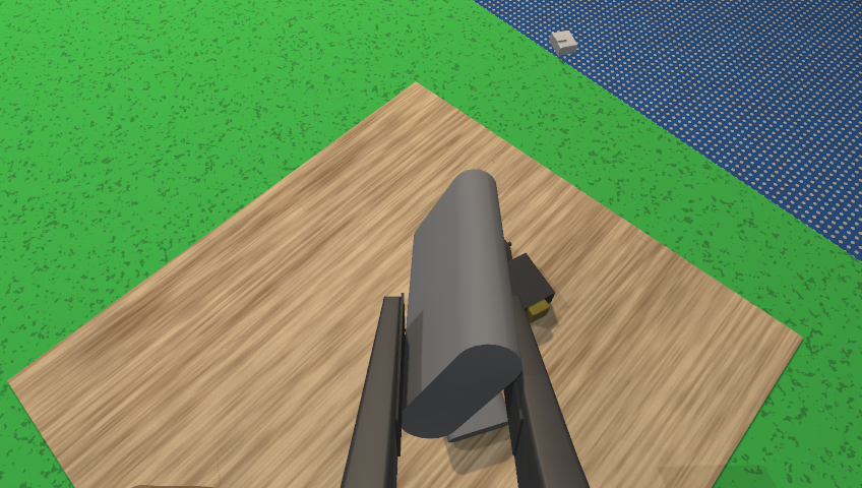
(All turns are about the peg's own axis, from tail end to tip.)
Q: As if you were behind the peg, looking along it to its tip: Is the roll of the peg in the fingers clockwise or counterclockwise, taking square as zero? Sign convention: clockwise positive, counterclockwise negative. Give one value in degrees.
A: 31
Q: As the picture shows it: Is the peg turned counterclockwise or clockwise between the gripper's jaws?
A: Clockwise
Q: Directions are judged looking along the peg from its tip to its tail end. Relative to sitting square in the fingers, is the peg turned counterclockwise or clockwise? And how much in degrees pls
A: Counterclockwise, 31°
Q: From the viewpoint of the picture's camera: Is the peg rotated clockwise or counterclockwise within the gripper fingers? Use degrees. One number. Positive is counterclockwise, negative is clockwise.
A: -31
